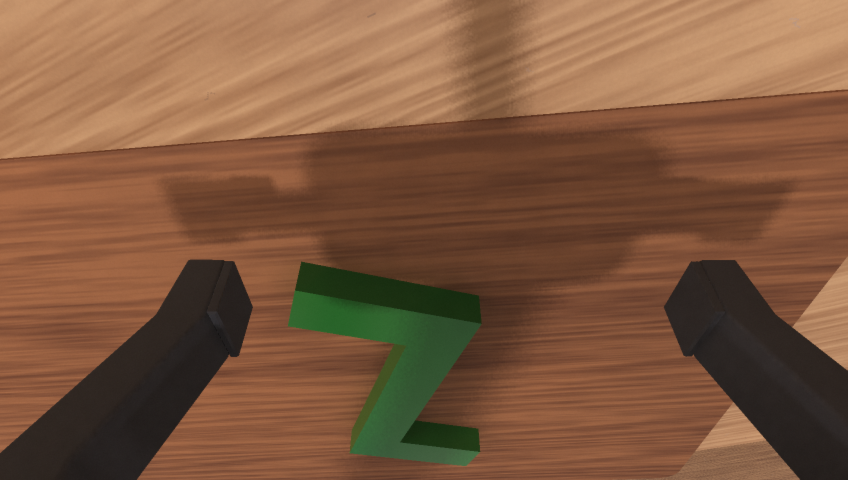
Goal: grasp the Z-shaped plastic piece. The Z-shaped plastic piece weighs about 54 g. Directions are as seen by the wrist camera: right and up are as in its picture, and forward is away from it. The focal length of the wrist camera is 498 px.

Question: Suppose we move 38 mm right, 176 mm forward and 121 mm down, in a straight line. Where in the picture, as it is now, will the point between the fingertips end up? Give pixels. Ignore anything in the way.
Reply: (502, 457)

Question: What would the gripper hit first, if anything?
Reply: The Z-shaped plastic piece

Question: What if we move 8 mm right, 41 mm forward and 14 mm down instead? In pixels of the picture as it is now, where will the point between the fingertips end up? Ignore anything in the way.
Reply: (476, 315)

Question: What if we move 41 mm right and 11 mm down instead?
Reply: (622, 329)
